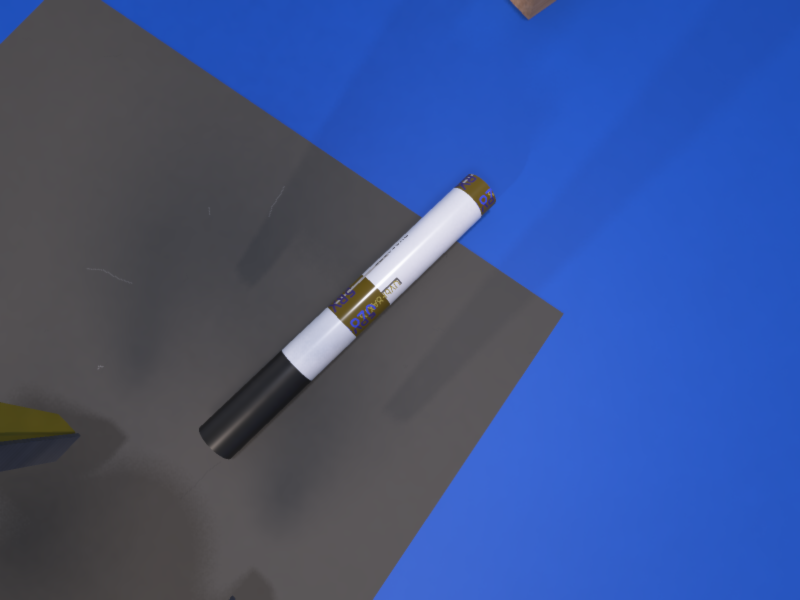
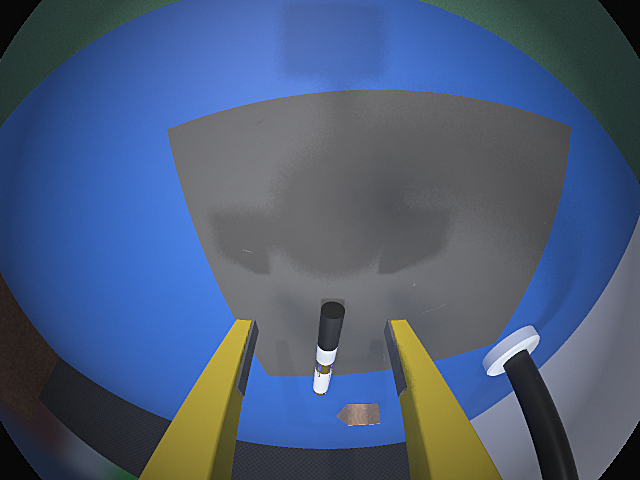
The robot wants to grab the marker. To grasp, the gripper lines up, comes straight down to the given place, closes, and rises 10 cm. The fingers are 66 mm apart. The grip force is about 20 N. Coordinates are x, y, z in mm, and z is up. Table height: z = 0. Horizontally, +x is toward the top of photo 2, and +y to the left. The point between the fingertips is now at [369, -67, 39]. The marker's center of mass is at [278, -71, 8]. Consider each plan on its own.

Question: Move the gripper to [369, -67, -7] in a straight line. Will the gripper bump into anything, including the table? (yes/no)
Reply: yes

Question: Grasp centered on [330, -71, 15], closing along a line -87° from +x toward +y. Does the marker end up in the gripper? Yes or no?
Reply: No

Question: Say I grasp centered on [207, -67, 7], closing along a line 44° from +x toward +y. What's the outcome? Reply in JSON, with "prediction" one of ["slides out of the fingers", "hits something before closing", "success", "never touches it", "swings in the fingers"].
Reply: {"prediction": "slides out of the fingers"}

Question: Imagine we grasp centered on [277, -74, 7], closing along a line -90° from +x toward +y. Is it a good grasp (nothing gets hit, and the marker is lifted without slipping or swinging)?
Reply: Yes

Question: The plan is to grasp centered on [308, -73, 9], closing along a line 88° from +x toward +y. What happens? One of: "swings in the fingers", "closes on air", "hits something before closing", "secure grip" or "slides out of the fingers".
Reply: secure grip

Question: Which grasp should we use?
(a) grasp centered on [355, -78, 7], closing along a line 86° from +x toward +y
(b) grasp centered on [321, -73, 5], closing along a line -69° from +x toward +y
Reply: (b)
